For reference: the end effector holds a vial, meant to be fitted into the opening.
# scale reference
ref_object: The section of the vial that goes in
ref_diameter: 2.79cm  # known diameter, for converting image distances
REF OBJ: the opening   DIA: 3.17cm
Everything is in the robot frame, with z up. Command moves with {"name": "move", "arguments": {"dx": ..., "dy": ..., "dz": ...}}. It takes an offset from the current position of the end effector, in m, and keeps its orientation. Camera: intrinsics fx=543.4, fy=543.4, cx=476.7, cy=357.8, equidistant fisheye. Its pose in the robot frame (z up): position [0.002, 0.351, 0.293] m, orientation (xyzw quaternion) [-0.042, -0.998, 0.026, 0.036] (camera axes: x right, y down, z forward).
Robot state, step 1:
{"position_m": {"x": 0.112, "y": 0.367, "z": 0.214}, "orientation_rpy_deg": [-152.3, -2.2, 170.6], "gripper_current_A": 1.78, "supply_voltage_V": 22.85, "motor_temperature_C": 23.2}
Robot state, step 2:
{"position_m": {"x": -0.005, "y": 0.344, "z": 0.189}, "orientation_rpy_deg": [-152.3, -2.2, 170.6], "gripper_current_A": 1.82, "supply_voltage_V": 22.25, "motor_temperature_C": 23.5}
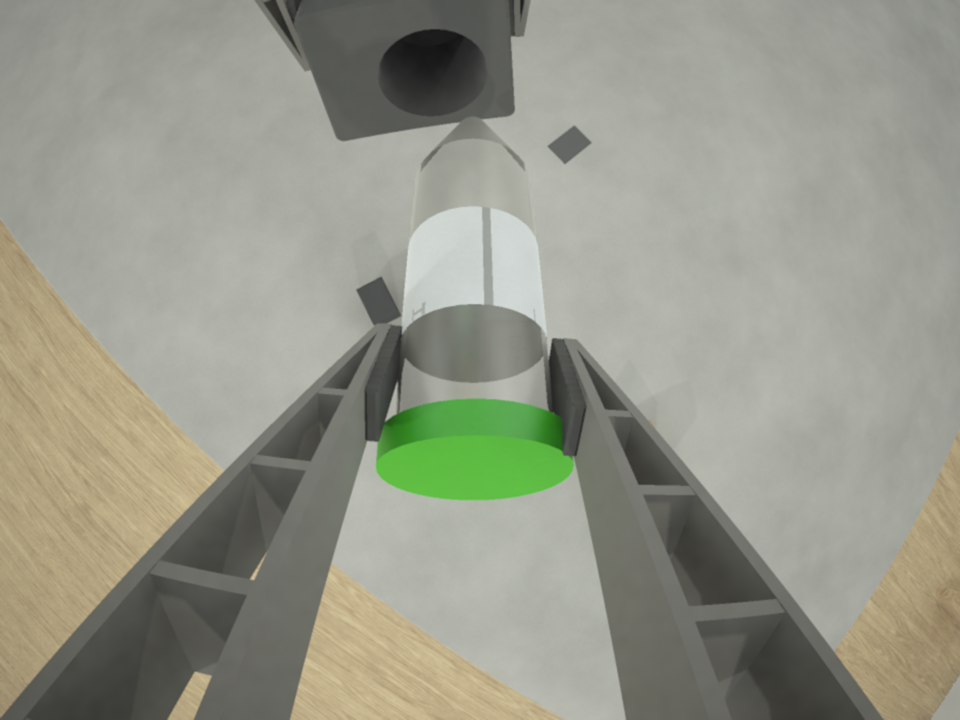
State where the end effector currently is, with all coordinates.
{"x": -0.005, "y": 0.344, "z": 0.189}

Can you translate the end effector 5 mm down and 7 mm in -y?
{"name": "move", "arguments": {"dx": 0.000, "dy": -0.007, "dz": -0.005}}

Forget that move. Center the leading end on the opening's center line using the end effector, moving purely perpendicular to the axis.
{"name": "move", "arguments": {"dx": 0.010, "dy": -0.003, "dz": 0.007}}
